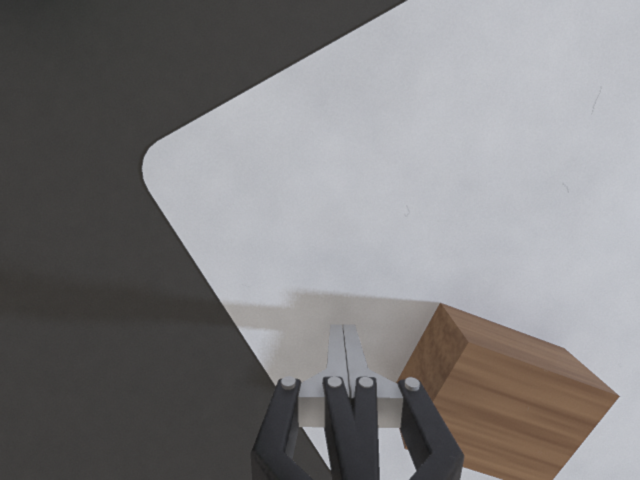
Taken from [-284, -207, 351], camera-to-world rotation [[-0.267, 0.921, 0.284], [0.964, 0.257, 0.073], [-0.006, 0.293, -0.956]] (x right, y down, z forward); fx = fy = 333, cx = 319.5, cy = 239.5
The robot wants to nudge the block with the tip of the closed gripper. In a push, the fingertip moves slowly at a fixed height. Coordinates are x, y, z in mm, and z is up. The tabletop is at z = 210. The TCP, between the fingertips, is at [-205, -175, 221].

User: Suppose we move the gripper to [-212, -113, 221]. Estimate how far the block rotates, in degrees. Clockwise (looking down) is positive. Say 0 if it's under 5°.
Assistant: 20
